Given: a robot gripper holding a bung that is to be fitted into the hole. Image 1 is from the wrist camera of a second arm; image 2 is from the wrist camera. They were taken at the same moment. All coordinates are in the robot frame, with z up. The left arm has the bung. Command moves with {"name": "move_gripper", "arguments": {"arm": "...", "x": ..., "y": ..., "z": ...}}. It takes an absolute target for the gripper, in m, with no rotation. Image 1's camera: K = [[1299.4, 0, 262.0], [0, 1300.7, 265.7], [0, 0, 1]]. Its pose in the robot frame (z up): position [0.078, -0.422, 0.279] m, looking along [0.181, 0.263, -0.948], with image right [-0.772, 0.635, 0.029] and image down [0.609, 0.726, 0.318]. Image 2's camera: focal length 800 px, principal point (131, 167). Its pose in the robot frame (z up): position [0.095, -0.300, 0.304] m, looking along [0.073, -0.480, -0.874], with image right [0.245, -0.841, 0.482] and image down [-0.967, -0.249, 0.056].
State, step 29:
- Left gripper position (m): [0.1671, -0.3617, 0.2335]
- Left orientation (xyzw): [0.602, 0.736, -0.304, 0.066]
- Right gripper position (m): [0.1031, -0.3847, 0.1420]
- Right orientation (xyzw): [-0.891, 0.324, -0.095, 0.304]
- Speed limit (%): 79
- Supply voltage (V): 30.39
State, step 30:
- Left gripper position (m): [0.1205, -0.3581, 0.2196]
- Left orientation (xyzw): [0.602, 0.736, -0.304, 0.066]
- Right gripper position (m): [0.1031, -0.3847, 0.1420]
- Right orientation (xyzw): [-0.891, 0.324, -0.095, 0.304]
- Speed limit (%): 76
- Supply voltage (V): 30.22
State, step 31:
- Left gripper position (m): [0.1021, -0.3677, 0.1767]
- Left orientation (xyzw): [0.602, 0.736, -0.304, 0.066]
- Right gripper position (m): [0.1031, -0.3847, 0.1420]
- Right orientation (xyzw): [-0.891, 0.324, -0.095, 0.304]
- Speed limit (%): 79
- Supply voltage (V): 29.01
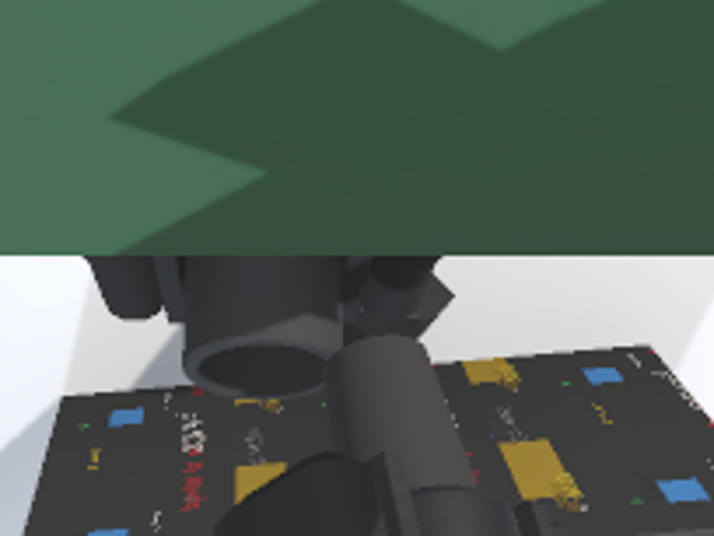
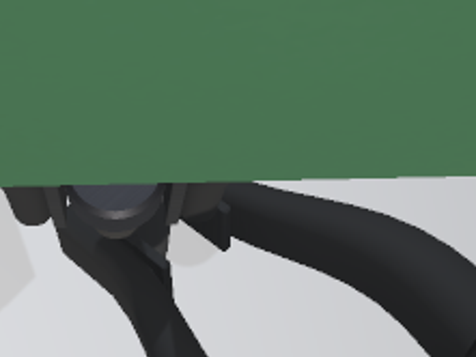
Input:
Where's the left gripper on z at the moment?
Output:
0.1767 m
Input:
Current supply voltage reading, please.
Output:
29.01 V
